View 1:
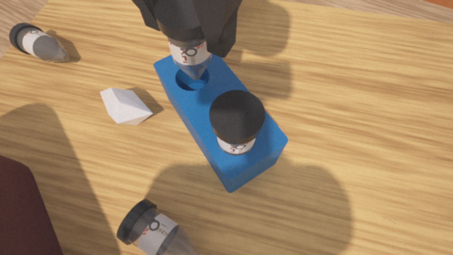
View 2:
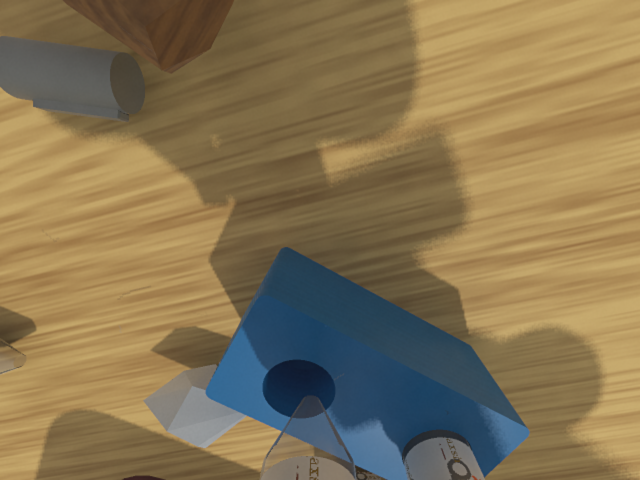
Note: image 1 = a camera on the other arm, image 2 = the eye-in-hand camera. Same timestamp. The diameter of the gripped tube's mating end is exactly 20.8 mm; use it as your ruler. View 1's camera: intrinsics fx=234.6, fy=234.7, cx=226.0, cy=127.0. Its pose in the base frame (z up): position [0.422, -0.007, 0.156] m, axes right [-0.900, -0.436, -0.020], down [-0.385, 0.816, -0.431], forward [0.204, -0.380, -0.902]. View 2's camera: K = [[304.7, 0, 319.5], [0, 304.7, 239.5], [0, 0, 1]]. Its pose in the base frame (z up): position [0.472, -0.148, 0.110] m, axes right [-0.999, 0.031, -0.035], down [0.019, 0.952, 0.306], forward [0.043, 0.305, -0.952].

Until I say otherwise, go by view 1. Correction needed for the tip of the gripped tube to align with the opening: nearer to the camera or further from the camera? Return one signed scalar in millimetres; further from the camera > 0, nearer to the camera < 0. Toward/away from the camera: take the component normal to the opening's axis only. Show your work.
View 1: leading end at (196, 76), opening at (192, 76)
View 2: leading end at (311, 402), opening at (298, 390)
Let g be the gap along the axis, d the offset away from view 1's camera, and s the offset to the right in view 1
s ≈ 2.2 mm
In view 1 it looks -0.4 mm out along the axis: 0.63 g + 0.78 d - 0.01 s = -0.4
In view 2 it looks 2.7 mm out along the axis: 0.7 g - 0.47 d - 0.54 s = 2.7
Solving: g = 3.4 mm, d = -3.2 mm
=> 3.2
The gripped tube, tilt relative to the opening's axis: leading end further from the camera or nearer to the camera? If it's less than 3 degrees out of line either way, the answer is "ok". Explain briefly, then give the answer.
If it were straight, the gripped tube would be seen about 39° from end-on
It's seen about 37° from end-on
Its tail end leans 39 - 37 = 2° nearer to the camera, so its leading end points further from the camera
=> ok
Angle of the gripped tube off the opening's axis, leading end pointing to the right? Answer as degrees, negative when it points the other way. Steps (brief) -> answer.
Leading end at (196, 76)
30 mm back along its center line: (189, 38)
If it were straight, that would be at (187, 38)
The difference has a component of 1.6 px to the right
At about 2.05 px/mm, that's 1.6 / 2.05 = 0.8 mm
Its tail end leans asin(0.8 / 30) = 2° that way, so its leading end points to the left
=> -2
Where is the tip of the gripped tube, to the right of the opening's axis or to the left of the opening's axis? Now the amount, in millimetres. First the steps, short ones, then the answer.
Leading end at (196, 76), opening at (192, 76)
Gap along the axis ≈ 3.4 mm
Pushed straight in, it lands at (196, 80)
Its miss has a component of 3.5 px to the right
Scale that way ≈ 1.62 px/mm
Offset = 3.5 / 1.62 = 2.2 mm
=> Right, 2.2 mm
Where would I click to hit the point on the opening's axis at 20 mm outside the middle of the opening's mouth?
(186, 53)
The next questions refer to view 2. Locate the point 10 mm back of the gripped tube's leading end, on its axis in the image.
(309, 435)
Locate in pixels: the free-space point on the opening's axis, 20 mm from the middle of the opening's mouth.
(289, 457)
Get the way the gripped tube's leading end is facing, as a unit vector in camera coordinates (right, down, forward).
[0.00, -0.31, 0.95]
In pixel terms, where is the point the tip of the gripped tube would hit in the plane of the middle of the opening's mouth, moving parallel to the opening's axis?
(311, 393)
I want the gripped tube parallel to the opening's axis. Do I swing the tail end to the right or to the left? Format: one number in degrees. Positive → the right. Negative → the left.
-2
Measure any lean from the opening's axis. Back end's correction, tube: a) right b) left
b
